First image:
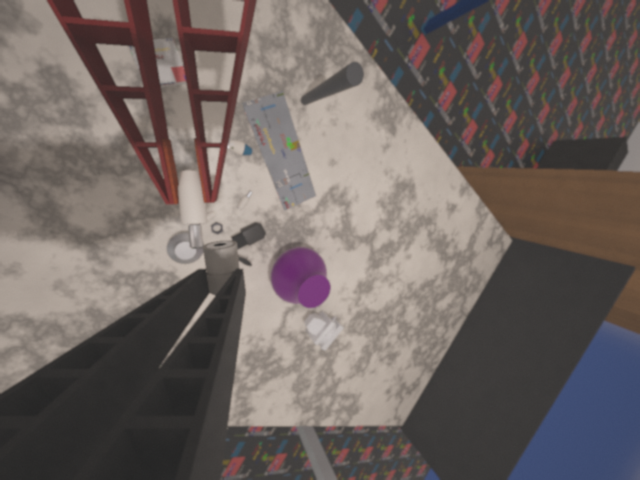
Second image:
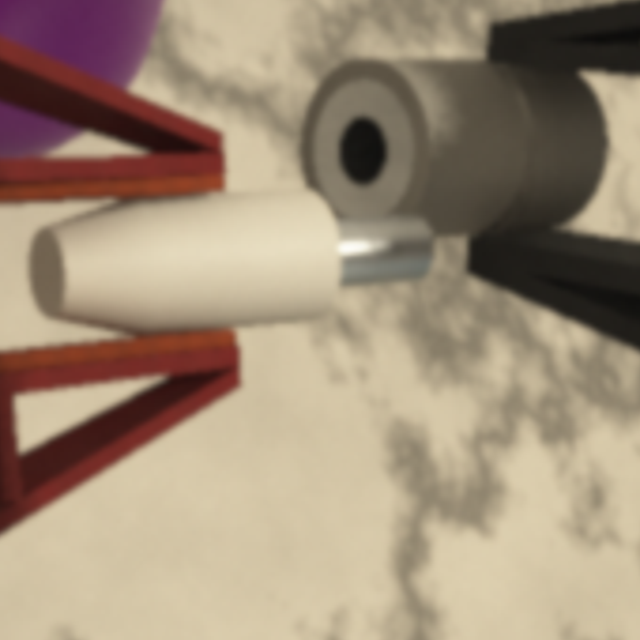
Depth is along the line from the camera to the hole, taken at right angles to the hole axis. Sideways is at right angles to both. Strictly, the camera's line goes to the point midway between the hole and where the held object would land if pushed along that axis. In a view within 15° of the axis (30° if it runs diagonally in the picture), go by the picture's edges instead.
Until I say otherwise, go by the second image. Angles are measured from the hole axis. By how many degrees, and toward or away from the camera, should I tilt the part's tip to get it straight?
12 degrees, away from the camera.
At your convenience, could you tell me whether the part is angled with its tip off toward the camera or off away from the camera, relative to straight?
Toward
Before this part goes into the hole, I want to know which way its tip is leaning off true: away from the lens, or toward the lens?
Toward the lens
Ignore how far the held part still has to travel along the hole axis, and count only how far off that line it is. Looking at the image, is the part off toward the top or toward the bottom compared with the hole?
It's off toward the bottom of the image.
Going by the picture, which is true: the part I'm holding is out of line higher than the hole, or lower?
lower
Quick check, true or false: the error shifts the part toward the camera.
True
